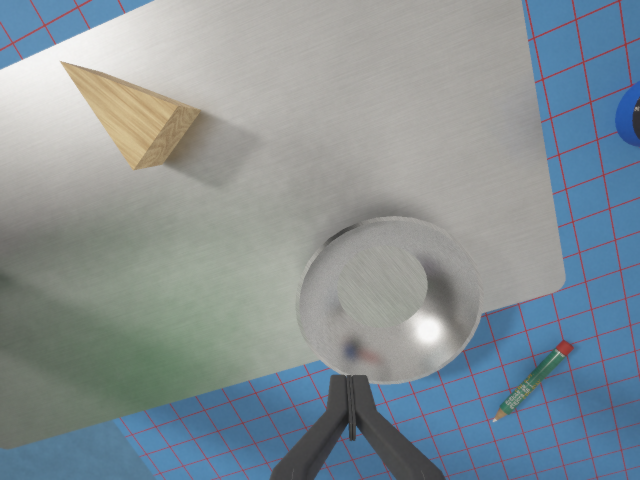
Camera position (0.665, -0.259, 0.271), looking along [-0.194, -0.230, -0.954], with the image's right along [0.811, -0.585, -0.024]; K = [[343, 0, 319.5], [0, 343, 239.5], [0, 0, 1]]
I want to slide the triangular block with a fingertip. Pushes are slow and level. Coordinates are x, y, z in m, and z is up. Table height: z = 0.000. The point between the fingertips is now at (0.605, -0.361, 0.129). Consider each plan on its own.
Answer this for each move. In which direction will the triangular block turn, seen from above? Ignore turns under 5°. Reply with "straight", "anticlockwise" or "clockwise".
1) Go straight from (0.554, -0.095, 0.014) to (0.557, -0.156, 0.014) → anticlockwise
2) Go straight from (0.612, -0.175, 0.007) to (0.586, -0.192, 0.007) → clockwise
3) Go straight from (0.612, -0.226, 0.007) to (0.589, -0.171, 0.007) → anticlockwise
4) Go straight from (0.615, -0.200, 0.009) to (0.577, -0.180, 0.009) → straight
